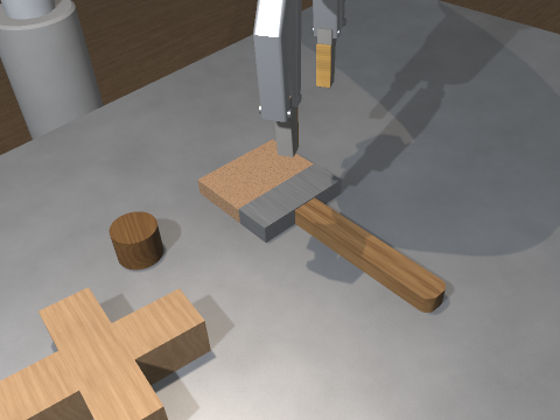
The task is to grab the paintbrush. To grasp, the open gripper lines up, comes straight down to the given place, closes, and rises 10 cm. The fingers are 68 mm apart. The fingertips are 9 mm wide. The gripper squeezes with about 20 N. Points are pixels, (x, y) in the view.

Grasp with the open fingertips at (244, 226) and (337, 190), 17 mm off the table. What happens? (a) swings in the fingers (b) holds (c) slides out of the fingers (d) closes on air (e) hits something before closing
d
